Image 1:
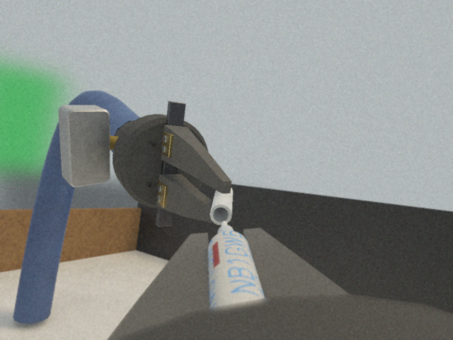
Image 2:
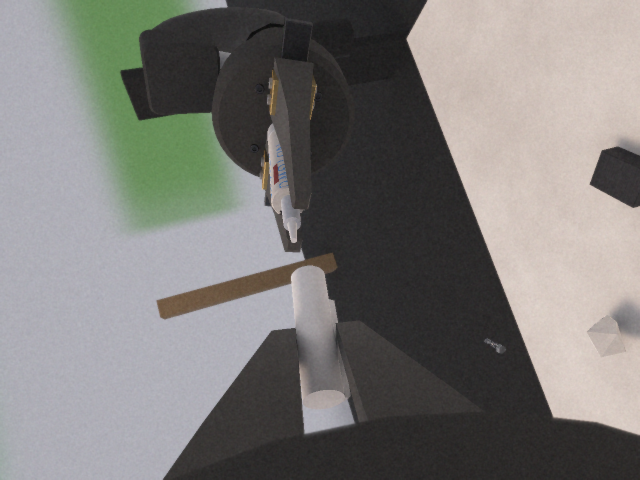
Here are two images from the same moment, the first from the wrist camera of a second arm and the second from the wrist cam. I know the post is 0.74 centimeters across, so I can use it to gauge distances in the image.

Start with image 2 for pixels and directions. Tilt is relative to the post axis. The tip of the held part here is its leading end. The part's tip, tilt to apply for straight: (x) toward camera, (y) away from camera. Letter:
y

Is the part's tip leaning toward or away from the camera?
It's leaning toward the camera.

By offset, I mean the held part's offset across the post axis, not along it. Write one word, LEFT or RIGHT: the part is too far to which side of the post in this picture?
RIGHT

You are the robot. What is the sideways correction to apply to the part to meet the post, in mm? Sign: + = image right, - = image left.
-3.3 mm

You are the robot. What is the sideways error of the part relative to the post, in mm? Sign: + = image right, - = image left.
+3.3 mm
